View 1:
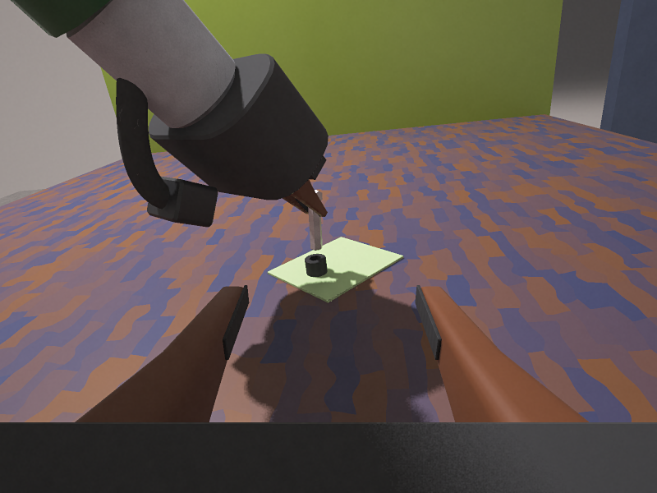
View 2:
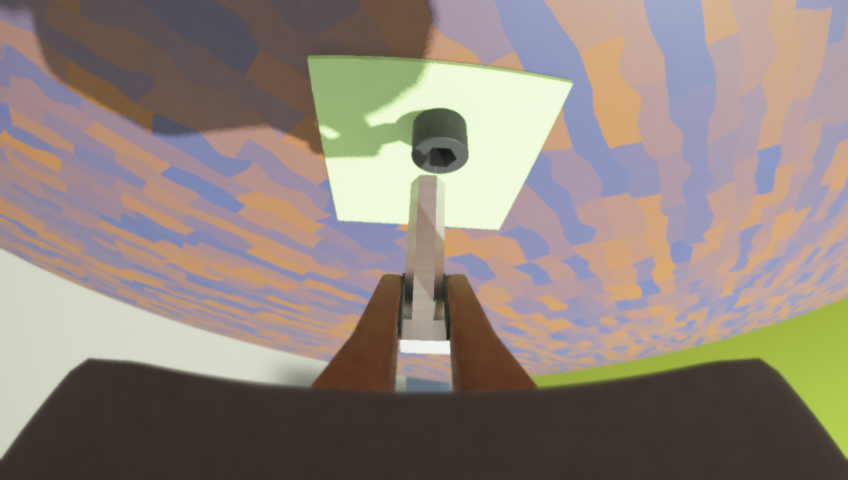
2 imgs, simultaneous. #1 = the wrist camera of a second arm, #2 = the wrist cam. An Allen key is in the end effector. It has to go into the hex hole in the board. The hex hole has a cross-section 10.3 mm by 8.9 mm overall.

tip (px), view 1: (316, 248)
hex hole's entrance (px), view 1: (315, 258)
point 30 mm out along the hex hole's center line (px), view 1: (310, 223)
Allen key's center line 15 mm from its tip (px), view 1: (315, 230)
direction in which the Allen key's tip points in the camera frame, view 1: [0.04, 0.93, 0.37]
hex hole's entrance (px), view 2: (440, 157)
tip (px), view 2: (428, 181)
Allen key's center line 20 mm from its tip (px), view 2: (425, 247)
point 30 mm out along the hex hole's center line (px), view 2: (440, 247)
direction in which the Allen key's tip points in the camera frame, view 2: [0.04, -0.92, 0.38]
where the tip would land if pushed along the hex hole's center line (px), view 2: (428, 156)
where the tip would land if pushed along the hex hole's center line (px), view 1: (318, 259)
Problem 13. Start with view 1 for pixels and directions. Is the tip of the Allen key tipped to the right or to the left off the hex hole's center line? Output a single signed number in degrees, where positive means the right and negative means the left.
-4
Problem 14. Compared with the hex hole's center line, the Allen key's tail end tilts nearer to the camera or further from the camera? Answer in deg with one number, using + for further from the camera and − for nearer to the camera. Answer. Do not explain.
2
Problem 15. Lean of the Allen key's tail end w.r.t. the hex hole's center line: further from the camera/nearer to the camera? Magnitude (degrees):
2 degrees further
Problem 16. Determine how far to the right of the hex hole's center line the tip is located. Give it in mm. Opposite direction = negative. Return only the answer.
2.2
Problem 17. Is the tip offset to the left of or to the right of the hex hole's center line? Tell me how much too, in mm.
2.2 mm right
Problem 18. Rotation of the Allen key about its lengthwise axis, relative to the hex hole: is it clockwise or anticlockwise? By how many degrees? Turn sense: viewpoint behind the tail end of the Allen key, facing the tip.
5 degrees anticlockwise
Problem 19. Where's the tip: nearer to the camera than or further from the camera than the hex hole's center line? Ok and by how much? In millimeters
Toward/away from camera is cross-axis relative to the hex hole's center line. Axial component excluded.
2.7 mm nearer
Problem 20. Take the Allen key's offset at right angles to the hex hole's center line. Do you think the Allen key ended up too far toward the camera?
Yes
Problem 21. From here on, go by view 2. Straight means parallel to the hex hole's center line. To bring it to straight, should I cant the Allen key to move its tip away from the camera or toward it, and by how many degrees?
Tip away from the camera, 5°
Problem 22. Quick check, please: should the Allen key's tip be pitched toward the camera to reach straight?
No
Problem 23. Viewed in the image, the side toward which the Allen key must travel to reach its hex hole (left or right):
Right
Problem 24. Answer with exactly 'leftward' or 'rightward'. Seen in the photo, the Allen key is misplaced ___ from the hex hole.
leftward
